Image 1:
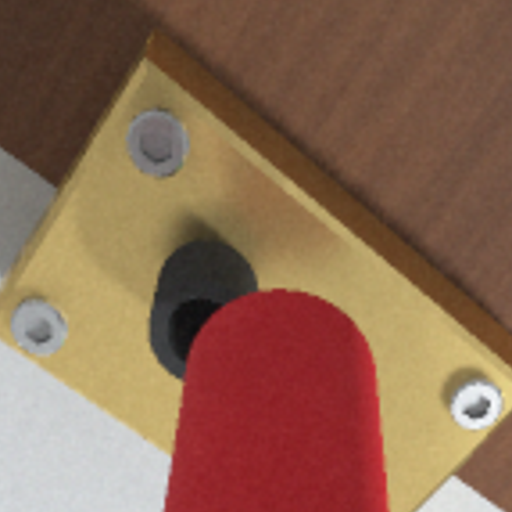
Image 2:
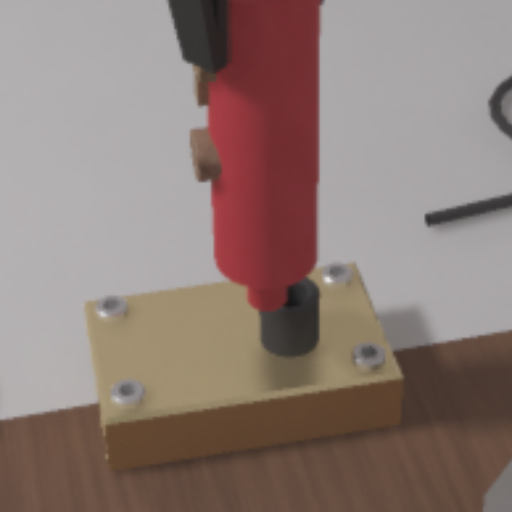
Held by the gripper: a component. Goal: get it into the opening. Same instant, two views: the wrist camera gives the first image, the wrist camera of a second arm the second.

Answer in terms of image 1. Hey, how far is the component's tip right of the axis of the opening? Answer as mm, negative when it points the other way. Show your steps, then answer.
Leading end at (282, 339), opening at (202, 334)
Gap along the axis ≈ 5.6 mm
Pushed straight in, it lands at (283, 317)
Its miss has a component of 79.4 px right
Scale that way ≈ 9.07 px/mm
Offset = 79.4 / 9.07 = 8.8 mm
Answer: +8.8
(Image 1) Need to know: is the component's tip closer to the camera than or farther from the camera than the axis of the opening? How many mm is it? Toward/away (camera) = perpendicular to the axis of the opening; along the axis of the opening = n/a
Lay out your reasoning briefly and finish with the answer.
Image 1: leading end at (282, 339), opening at (202, 334)
Image 2: leading end at (267, 298), opening at (289, 293)
Let g be the gap along the axis, d the offset away from image 1's camera, and s the offset to the right in image 1
s ≈ 8.8 mm
In image 1 it looks -1.0 mm out along the axis: 0.41 g + 0.91 d - 0.07 s = -1.0
In image 2 it looks -1.1 mm out along the axis: 0.76 g + 0.47 d - 0.45 s = -1.1
Solving: g = 5.6 mm, d = -2.9 mm
Answer: 2.9 mm closer
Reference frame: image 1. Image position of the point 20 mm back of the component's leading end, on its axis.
(279, 431)
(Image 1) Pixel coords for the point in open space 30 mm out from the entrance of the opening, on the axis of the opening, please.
(182, 473)
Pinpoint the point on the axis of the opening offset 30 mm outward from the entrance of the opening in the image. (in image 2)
(288, 168)
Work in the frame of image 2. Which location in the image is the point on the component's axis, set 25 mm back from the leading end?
(264, 192)
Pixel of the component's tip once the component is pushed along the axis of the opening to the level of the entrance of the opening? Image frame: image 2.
(267, 321)
